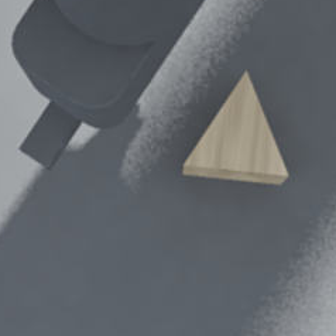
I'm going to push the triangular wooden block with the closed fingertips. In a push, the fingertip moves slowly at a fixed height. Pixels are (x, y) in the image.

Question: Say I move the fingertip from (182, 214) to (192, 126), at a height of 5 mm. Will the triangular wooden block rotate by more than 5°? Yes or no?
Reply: Yes

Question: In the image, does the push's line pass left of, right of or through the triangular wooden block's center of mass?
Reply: Left of it

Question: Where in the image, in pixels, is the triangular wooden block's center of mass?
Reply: (237, 143)

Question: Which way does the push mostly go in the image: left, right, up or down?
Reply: up
